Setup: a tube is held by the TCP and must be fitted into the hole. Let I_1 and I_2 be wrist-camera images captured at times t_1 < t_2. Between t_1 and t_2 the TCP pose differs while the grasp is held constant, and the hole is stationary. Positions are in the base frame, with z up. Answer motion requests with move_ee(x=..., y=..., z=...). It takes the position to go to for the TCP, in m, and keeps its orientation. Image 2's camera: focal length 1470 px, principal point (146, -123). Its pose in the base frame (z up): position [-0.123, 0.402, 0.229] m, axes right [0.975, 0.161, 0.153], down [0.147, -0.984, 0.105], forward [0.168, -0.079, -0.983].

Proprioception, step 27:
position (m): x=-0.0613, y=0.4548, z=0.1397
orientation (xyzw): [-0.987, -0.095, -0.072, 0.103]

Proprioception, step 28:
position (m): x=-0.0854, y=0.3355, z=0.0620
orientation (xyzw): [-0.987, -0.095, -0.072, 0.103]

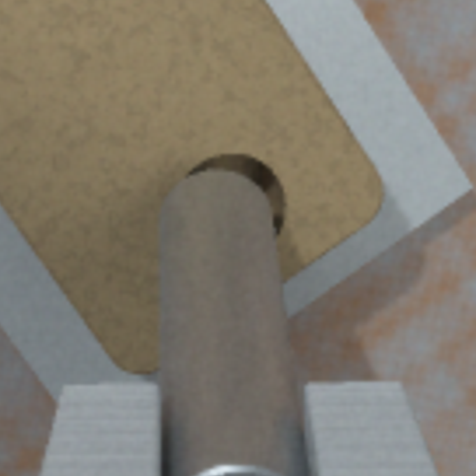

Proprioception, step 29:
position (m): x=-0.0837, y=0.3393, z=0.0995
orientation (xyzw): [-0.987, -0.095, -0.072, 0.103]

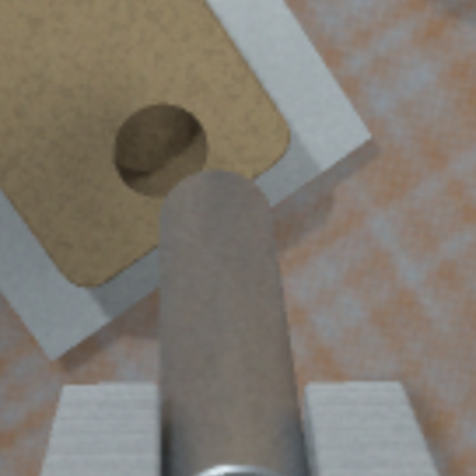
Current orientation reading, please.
[-0.987, -0.095, -0.072, 0.103]
